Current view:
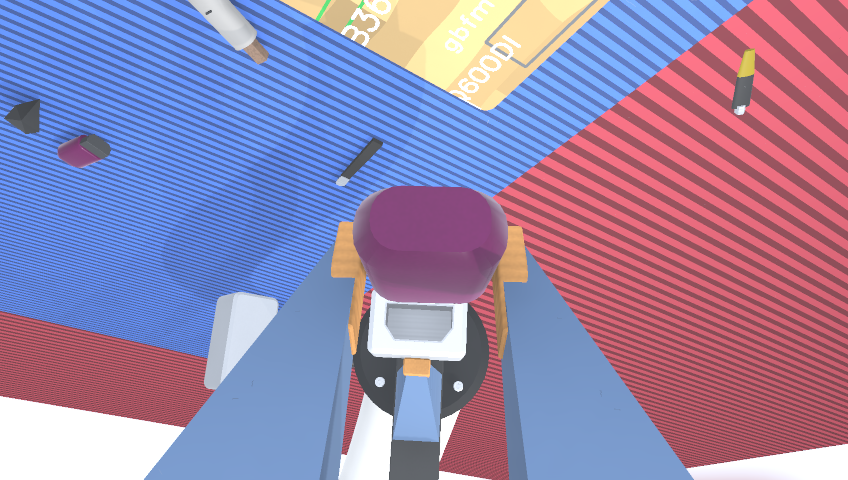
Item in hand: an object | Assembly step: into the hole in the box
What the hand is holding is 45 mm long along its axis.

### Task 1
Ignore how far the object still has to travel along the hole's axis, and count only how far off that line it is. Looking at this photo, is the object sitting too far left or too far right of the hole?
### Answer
It's sitting too far right.
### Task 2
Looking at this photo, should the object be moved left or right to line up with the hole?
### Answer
It should be moved left.
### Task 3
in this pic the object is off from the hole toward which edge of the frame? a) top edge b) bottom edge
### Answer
a
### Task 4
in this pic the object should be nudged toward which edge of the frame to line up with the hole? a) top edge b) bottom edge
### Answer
b
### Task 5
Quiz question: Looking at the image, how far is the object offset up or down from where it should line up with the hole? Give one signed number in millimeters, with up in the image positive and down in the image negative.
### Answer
+1.2 mm
